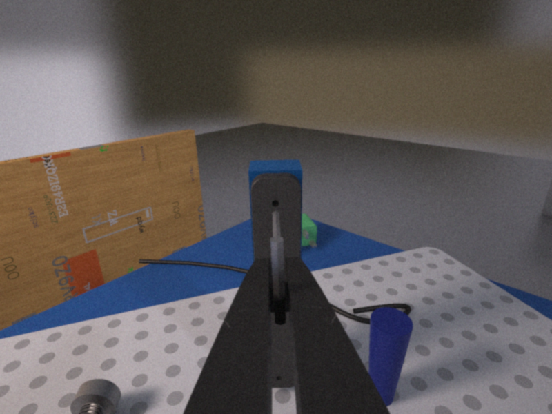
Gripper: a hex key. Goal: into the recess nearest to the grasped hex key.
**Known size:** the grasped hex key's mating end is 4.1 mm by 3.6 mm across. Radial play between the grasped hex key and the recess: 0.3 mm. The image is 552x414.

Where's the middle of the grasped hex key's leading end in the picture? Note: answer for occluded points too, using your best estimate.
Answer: [275, 214]
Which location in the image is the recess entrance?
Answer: [275, 203]
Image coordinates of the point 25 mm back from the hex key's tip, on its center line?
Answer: [276, 236]
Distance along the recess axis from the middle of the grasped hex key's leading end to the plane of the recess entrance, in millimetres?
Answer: 22.5 mm
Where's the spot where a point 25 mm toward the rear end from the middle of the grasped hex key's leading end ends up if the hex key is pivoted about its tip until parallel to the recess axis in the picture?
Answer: [276, 236]
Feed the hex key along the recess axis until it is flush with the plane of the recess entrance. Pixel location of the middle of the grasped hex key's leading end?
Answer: [275, 198]
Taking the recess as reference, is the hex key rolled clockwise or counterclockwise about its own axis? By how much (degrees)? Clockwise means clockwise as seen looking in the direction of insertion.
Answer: Unclear from this view: probably between 20 degrees clockwise and 17 degrees counterclockwise. A closer look or another angle would help.
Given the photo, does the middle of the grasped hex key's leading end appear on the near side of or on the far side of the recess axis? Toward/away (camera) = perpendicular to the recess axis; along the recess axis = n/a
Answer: Near side
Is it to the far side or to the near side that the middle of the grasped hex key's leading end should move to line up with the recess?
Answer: Far side
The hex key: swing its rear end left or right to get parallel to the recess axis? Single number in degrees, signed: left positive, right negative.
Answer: 0
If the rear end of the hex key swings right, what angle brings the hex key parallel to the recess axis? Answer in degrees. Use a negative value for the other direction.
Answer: 0
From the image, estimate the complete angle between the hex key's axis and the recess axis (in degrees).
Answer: 0
